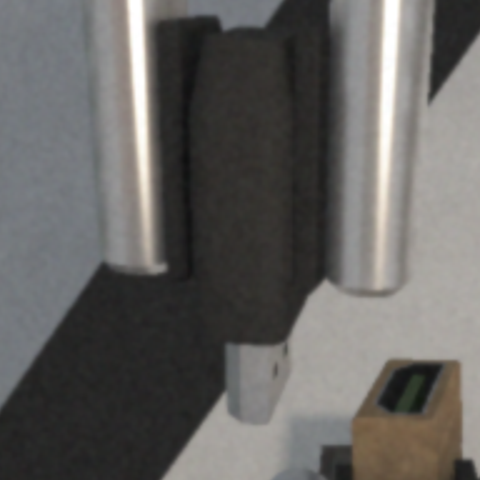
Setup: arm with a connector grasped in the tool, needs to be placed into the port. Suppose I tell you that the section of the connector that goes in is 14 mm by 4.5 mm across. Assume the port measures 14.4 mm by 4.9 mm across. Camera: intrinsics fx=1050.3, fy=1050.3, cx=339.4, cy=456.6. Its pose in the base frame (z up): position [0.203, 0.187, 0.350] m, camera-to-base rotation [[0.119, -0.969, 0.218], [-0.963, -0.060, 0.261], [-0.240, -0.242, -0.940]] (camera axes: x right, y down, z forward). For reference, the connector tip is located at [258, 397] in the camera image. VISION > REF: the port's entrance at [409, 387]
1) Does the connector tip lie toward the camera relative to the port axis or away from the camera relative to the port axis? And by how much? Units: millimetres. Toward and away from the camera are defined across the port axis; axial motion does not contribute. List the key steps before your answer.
Tip at [258, 397], port at [409, 387]
Gap along the axis ≈ 0.4 mm
Pushed straight in, it lands at [259, 401]
Its miss has a component of 5.0 px toward the camera
Scale that way ≈ 3.48 px/mm
Offset = 5.0 / 3.48 = 1.4 mm
Final answer: Toward, 1.4 mm
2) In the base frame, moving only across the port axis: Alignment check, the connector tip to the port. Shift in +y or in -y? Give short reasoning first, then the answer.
Move right ≈ 15.5 mm, along [0.18, -0.96, -0.23]
Move away from the camera ≈ 1.4 mm, along [0.59, 0.29, -0.75]
y: 15.5 × -0.96 + 1.4 × 0.29 = -14.5 mm
Final answer: -y
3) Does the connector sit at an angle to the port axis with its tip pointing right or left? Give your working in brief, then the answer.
Tip at [258, 397]
30 mm back along its center line: [257, 88]
If it were straight, that would be at [229, 87]
The difference has a component of 28.4 px right
At about 11.1 px/mm, that's 28.4 / 11.1 = 2.6 mm
Its tail end leans asin(2.6 / 30) = 5° that way, so its tip points left
Final answer: Left
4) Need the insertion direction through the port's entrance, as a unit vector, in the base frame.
[-0.78, 0.00, -0.62]
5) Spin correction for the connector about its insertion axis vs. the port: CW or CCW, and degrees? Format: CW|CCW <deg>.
CW 7
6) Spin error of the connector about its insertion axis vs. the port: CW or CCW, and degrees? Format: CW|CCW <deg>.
CCW 7
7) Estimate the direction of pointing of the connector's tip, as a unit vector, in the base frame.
[-0.78, 0.09, -0.62]
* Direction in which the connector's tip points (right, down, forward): [-0.03, 0.90, 0.44]
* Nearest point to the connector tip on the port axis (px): [409, 383]
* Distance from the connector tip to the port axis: 15.6 mm
